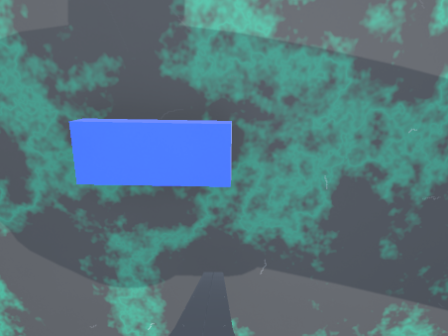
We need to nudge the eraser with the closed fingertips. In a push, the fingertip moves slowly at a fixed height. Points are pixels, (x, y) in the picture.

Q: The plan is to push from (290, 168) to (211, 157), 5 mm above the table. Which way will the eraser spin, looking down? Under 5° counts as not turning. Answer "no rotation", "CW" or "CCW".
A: no rotation
